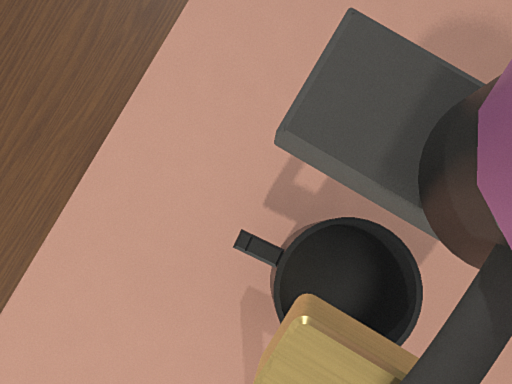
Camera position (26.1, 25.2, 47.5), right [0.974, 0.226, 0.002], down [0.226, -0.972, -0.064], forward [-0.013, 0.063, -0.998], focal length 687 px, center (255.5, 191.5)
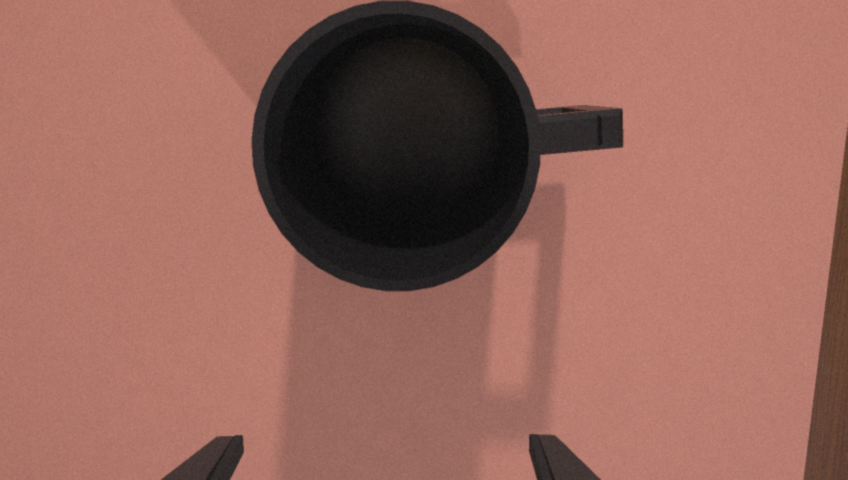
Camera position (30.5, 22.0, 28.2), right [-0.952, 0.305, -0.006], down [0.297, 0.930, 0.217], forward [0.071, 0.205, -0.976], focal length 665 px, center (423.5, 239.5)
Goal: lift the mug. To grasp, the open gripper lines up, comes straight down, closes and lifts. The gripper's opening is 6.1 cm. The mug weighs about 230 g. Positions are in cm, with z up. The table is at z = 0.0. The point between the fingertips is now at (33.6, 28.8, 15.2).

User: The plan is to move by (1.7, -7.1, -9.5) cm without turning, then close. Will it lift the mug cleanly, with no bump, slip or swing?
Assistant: Yes.

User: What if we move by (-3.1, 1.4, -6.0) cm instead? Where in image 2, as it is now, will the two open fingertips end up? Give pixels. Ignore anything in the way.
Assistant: (409, 352) and (610, 351)
